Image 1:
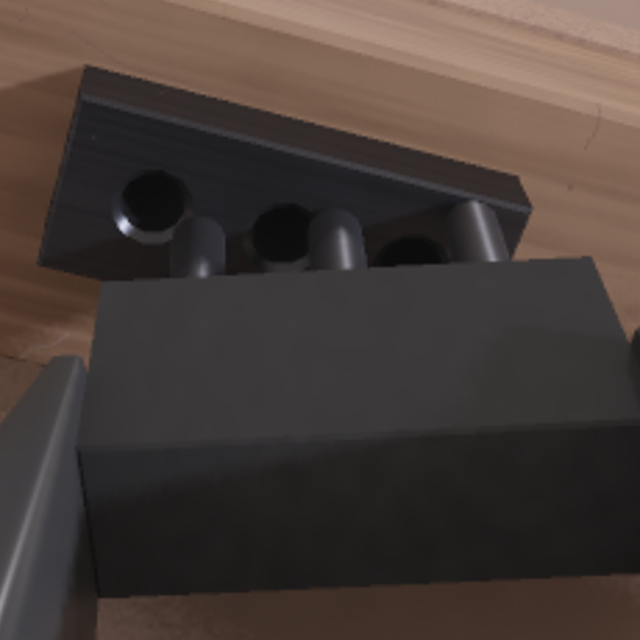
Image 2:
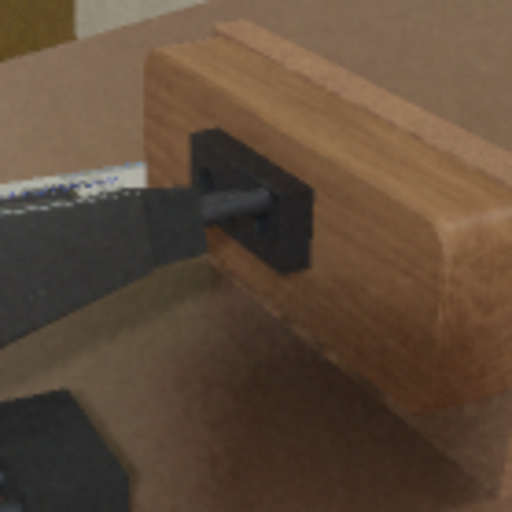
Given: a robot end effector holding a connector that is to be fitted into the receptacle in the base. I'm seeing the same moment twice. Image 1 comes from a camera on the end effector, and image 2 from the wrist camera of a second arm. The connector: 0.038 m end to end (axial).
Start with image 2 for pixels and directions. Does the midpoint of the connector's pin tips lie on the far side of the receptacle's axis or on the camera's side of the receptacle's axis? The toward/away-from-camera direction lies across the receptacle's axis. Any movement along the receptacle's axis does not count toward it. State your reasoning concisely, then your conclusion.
Image 2: leading end at [239, 199], receptacle at [232, 201]
Image 1: leading end at [334, 232], receptacle at [283, 239]
Let g be the gap along the axis, d the offset away from image 2's camera, and s the offset downward in image 2
s ≈ -0.2 mm
In image 2 it looks -1.5 mm out along the axis: 0.9 g + 0.44 d = -1.5
In image 1 it looks 4.5 mm across the axis (right is positive): -1.0 d + 0.04 s = 4.5
Solving: g = 0.5 mm, d = -4.5 mm
Answer: camera's side

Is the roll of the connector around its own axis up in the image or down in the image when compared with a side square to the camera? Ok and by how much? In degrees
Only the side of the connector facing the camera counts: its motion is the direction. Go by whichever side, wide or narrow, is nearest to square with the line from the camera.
7° down

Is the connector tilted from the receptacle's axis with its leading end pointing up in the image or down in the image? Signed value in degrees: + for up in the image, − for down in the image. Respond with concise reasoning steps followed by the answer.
Leading end at [239, 199]
20 mm back along its center line: [152, 221]
If it were straight, that would be at [153, 217]
The difference has a component of 4.3 px down in the image
At about 4.98 px/mm, that's 4.3 / 4.98 = 0.9 mm
Its tail end leans asin(0.9 / 20) = 3° that way, so its leading end points up in the image
Answer: +3

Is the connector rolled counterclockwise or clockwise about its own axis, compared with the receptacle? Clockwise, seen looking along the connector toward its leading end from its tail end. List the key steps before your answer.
Across its leading end, its midline runs from [237, 188] to [241, 209]
Matched to the receptacle, that would run from [239, 189] to [239, 208]
So it's rolled about 19° counterclockwise
Answer: counterclockwise
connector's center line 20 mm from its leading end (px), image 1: [349, 361]
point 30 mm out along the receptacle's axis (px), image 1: [305, 433]
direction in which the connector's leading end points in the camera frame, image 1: [0.00, -0.48, 0.88]
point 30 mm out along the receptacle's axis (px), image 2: [103, 229]
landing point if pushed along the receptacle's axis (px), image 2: [241, 198]
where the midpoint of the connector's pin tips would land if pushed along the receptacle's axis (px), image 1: [333, 229]
